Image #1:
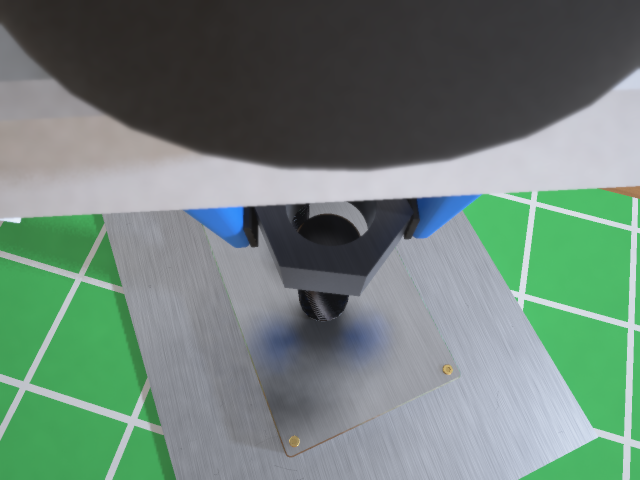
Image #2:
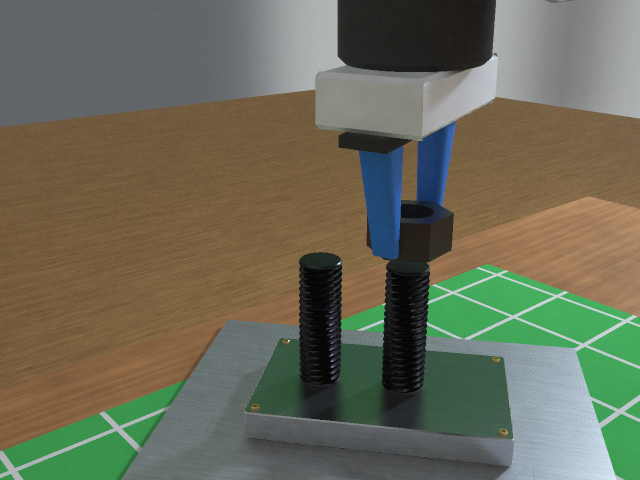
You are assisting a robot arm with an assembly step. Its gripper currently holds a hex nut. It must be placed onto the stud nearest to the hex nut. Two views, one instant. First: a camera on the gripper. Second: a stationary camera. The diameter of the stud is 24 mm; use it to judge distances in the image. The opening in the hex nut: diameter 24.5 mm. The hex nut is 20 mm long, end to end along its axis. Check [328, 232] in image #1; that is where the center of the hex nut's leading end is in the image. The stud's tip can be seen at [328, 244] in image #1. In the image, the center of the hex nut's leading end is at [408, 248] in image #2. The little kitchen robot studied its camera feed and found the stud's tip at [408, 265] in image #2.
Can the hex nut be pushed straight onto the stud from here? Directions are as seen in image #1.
Yes. It's lined up and straight, so guide it straight on.
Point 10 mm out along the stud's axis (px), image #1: [329, 232]
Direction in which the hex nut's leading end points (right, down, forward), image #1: [-0.01, 0.37, 0.93]
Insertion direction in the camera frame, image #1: [-0.02, 0.36, 0.93]
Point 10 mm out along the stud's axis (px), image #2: [409, 247]
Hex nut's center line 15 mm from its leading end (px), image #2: [409, 221]
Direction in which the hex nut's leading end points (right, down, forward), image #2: [0.00, 0.94, 0.34]
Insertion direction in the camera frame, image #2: [0.00, 0.94, 0.34]
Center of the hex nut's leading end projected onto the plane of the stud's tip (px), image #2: [407, 265]
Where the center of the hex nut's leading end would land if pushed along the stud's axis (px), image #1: [327, 243]
